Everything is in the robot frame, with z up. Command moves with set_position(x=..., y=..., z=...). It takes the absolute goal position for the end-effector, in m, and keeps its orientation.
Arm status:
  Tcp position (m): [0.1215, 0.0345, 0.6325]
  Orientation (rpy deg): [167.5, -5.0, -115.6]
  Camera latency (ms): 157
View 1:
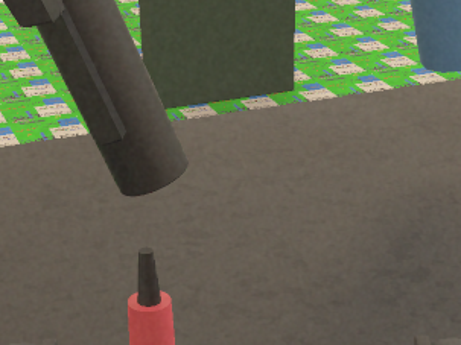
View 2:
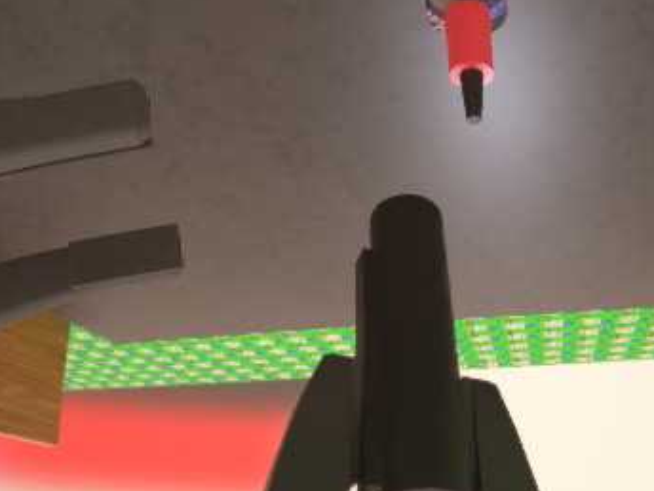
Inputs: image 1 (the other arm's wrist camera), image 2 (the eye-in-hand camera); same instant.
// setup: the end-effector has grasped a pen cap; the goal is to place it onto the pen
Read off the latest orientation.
[167.5, -5.0, -115.6]
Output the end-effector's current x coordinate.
0.1215
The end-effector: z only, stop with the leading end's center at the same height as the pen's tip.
set_position(x=0.1215, y=0.0345, z=0.6121)
